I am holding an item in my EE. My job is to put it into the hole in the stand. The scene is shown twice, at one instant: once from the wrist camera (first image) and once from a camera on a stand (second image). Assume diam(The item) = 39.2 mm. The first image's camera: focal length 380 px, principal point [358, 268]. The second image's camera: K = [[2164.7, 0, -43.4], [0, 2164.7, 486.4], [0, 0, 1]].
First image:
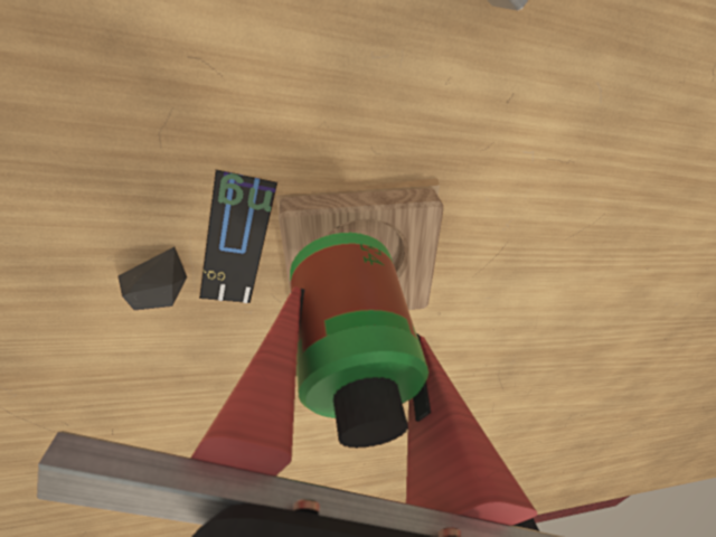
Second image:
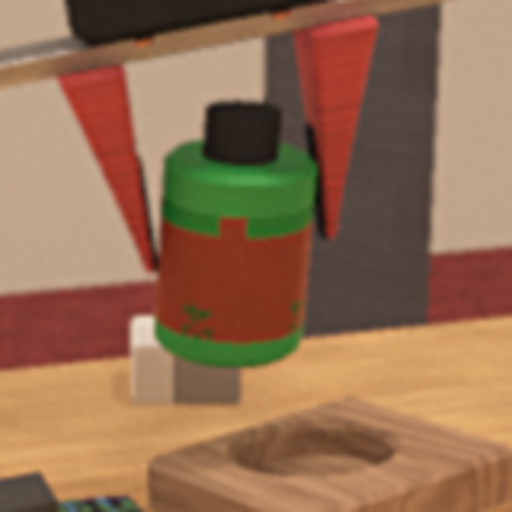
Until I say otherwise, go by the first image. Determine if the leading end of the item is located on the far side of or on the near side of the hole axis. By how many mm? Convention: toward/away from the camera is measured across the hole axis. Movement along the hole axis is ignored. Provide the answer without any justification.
20 mm to the near side

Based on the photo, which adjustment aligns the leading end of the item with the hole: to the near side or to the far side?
Far side

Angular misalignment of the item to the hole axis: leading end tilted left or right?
Left

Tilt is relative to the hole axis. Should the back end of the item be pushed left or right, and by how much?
Left, 2°

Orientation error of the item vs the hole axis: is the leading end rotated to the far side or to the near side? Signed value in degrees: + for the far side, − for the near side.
-8

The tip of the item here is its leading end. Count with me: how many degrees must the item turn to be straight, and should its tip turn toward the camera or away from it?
8 degrees, away from the camera.

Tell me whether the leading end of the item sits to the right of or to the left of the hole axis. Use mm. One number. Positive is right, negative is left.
-10
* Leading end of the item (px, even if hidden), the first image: [340, 267]
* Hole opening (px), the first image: [362, 260]
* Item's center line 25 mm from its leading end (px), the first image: [351, 320]
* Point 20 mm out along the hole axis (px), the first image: [368, 287]
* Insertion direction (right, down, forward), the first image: [-0.12, -0.62, 0.77]
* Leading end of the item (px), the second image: [226, 343]
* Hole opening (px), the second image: [313, 447]
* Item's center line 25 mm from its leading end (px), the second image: [232, 254]
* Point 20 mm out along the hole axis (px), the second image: [310, 375]
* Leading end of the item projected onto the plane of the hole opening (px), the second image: [232, 443]
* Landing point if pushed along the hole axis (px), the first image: [335, 228]

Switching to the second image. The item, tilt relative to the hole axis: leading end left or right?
Left
